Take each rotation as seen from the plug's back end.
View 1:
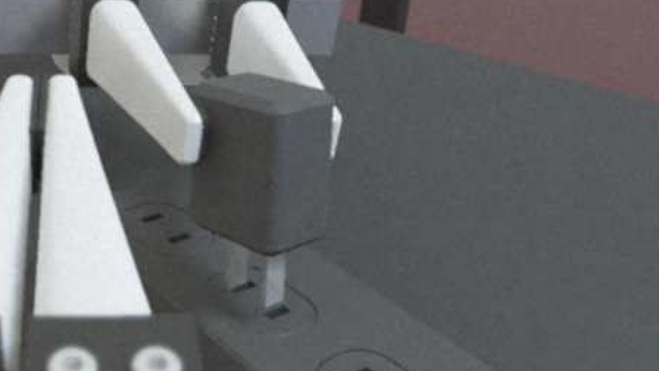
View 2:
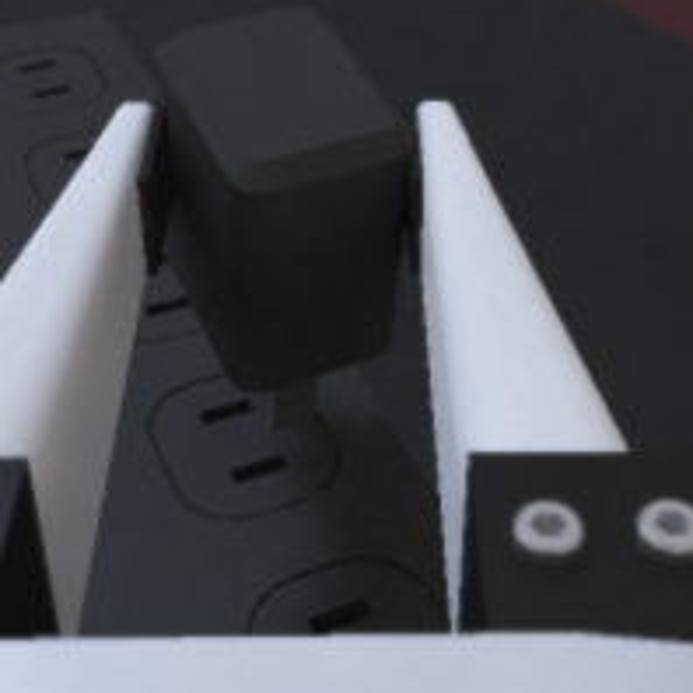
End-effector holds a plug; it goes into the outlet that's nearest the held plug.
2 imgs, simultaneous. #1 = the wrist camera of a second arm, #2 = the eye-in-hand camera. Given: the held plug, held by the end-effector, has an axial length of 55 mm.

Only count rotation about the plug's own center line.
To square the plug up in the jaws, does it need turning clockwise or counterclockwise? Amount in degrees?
clockwise, 25°

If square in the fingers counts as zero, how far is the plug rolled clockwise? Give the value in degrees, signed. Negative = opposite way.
-25
